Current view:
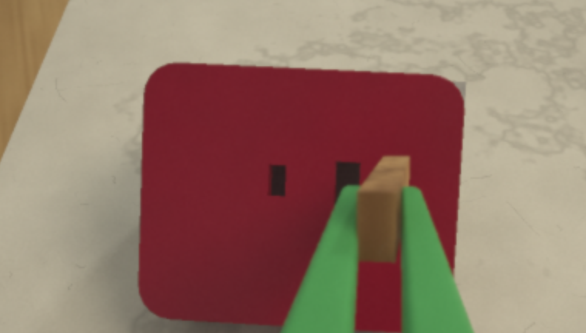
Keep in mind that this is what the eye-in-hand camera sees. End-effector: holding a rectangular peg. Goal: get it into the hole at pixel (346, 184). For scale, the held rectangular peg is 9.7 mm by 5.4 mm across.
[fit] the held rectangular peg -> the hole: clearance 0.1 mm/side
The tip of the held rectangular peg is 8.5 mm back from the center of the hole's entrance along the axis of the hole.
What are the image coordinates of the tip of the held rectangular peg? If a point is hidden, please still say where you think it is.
x=396, y=179
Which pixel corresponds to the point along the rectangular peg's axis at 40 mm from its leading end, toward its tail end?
x=379, y=221
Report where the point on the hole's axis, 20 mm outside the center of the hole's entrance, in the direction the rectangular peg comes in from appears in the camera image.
x=341, y=181
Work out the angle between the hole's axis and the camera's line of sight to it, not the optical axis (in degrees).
3°
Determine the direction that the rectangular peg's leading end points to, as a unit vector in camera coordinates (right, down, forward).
[0.12, -0.24, 0.96]
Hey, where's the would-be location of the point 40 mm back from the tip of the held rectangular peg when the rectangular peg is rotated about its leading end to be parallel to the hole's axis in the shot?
x=405, y=170
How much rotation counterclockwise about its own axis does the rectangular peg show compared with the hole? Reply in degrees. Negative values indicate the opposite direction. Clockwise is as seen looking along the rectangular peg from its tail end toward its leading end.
2
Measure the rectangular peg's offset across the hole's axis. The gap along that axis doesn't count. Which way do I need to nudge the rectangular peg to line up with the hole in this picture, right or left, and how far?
Left, 11 mm
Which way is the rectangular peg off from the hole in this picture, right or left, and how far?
Right, 11 mm
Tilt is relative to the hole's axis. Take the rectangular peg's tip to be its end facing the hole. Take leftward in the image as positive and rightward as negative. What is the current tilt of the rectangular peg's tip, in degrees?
-5°
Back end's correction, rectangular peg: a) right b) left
a
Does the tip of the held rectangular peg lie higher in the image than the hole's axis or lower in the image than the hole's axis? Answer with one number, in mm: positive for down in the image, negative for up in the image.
-1
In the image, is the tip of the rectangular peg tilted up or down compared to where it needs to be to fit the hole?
up
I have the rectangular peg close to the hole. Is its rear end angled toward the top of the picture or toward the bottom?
Bottom
